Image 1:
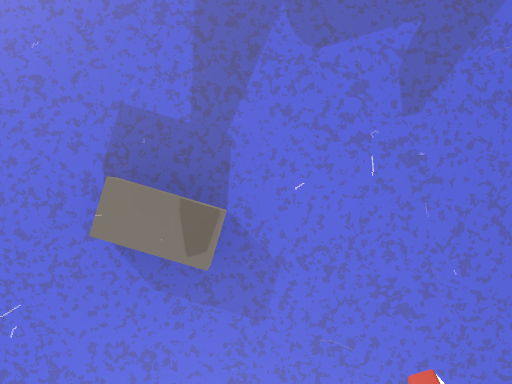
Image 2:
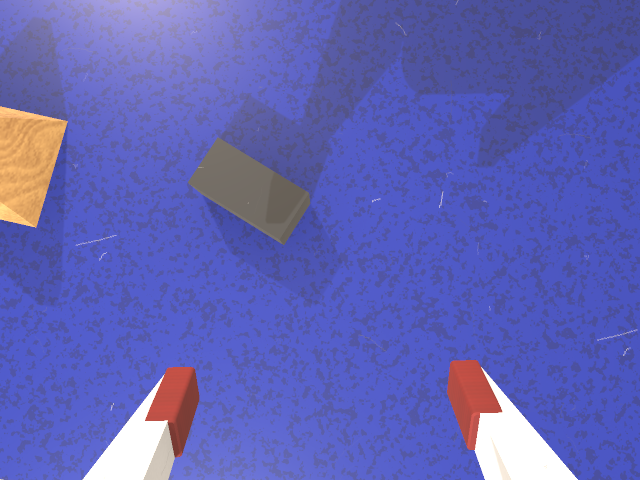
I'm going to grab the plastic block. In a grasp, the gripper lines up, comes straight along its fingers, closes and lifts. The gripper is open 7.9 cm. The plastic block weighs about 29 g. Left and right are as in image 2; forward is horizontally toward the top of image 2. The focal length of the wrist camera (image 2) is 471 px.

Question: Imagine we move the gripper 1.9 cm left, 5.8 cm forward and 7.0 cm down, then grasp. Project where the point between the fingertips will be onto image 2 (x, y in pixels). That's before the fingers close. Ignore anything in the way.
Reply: [282, 227]

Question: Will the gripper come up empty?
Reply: Yes.

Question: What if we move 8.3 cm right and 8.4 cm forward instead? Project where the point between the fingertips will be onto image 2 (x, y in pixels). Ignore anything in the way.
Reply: [569, 123]

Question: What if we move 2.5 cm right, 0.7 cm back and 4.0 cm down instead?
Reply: [384, 379]
